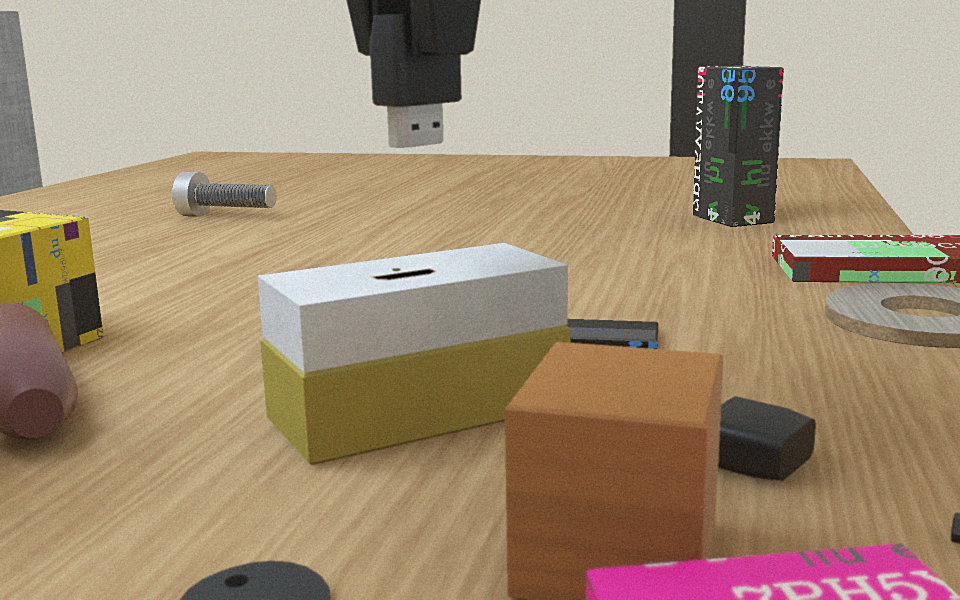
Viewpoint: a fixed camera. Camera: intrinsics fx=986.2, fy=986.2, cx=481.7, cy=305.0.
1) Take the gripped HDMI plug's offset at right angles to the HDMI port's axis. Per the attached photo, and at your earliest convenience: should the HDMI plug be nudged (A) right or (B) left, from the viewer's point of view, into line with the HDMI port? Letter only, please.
B
